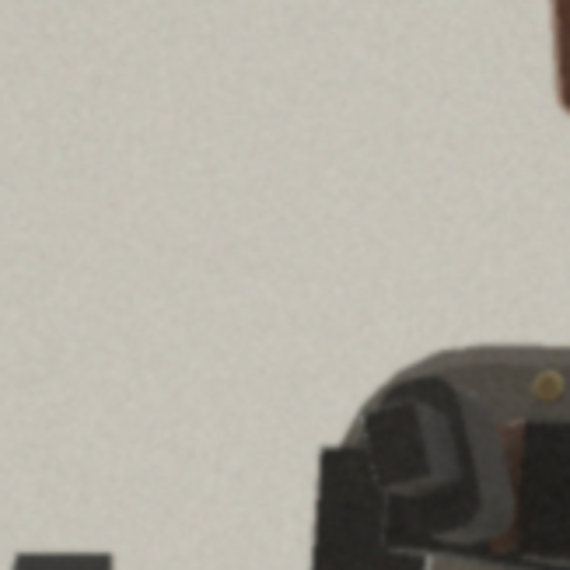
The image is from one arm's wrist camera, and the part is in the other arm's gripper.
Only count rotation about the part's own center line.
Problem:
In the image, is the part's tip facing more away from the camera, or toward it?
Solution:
Toward
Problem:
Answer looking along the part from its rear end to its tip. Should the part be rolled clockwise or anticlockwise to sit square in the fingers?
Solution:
Anticlockwise
